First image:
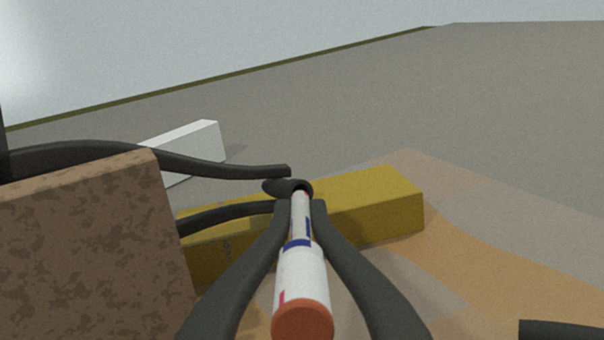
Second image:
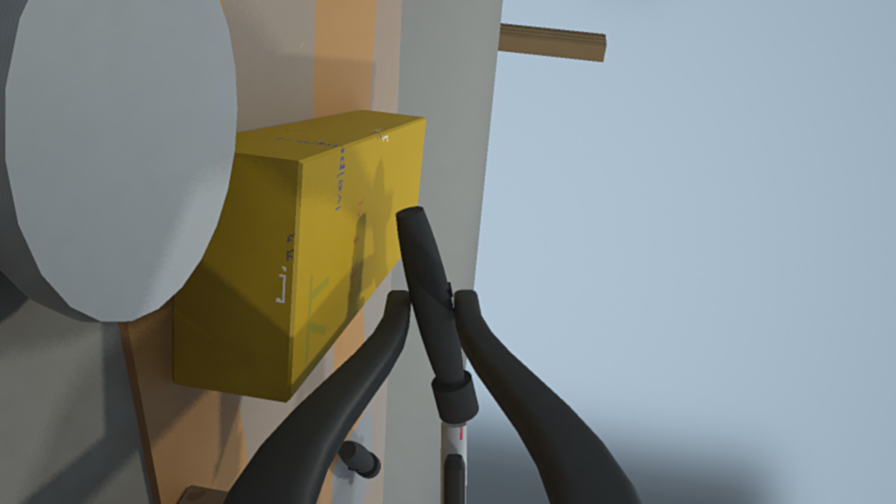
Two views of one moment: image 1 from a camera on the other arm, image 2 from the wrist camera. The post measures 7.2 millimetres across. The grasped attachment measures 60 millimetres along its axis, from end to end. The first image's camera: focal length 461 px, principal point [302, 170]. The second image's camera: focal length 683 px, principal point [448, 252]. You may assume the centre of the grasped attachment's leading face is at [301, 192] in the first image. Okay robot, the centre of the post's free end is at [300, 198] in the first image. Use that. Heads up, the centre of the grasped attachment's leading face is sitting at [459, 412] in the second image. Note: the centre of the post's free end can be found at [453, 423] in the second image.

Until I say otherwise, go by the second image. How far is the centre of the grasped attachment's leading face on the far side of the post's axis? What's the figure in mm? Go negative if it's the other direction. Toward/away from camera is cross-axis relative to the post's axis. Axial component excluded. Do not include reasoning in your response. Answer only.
1

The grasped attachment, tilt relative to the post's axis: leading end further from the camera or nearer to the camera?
Further

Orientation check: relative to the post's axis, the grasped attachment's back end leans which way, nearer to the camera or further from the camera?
Nearer

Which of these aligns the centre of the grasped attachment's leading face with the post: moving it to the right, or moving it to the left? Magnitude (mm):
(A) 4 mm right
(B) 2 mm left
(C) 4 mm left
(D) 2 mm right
B
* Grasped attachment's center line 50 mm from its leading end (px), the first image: [272, 186]
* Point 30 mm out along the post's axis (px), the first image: [299, 178]
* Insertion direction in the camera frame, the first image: [0.01, 0.25, -0.97]
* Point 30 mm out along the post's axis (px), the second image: [454, 316]
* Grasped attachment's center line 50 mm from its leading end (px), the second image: [418, 248]
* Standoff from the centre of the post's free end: 3 mm
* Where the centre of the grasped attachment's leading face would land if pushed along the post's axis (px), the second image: [459, 423]
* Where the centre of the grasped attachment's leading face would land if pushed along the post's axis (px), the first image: [301, 195]

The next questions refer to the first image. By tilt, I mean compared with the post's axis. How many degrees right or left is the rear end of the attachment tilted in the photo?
17.4° left.

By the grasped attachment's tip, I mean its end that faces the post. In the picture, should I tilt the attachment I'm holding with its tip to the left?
Yes
